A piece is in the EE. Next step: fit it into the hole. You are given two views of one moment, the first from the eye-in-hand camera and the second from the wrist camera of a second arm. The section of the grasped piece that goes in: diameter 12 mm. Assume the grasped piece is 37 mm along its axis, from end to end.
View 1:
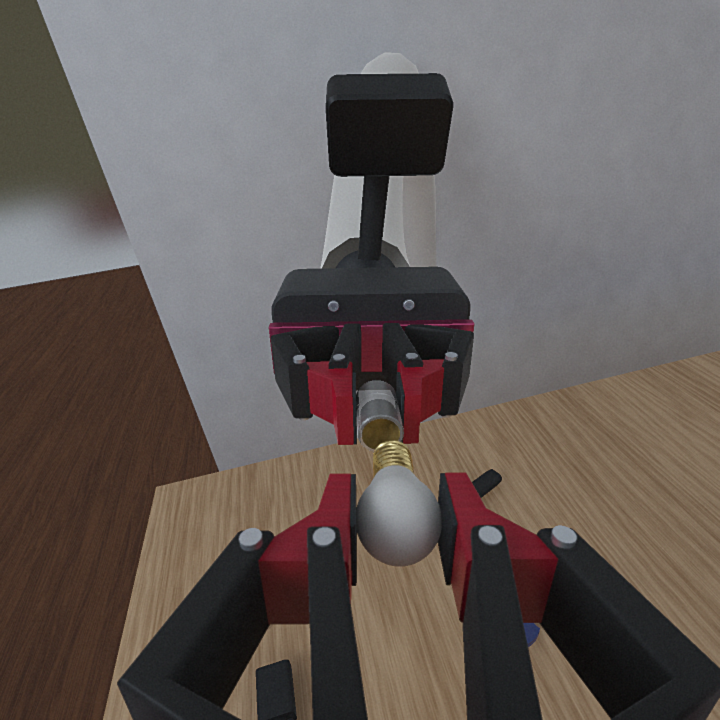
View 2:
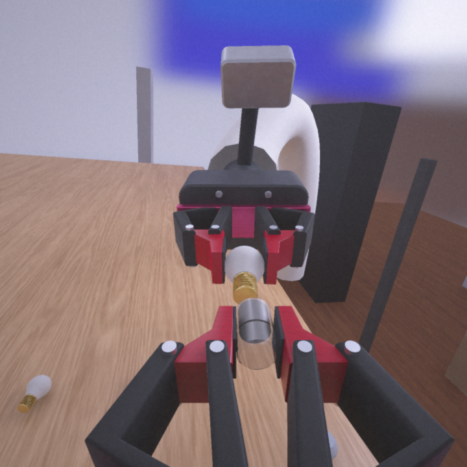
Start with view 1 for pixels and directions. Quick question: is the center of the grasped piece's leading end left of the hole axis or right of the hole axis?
Right

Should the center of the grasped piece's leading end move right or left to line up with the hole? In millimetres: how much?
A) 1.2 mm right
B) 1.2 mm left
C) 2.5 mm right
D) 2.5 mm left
D

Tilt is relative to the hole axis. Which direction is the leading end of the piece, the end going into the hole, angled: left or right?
right

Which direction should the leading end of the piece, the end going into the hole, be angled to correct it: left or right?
left

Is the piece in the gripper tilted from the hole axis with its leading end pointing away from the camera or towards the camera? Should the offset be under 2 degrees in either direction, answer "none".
none

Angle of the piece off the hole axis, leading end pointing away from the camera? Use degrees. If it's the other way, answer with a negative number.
1

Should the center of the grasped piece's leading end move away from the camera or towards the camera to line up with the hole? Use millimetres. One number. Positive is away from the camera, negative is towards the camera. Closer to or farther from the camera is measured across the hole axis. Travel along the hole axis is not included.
-0.7
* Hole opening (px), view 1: [380, 434]
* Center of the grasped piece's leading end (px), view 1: [391, 455]
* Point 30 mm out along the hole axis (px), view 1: [389, 502]
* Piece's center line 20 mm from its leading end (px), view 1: [396, 502]
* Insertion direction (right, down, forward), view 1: [-0.04, -0.45, 0.89]
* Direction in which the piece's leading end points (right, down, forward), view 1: [0.00, -0.44, 0.90]
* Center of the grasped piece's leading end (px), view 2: [245, 296]
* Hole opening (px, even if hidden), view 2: [252, 311]
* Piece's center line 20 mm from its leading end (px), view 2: [244, 272]
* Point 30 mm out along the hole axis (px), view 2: [247, 271]
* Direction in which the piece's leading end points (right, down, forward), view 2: [-0.02, 0.45, -0.89]
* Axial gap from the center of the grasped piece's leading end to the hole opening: 10.1 mm
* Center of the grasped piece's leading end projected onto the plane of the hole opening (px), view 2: [246, 311]
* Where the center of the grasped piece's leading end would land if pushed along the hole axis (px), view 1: [388, 435]
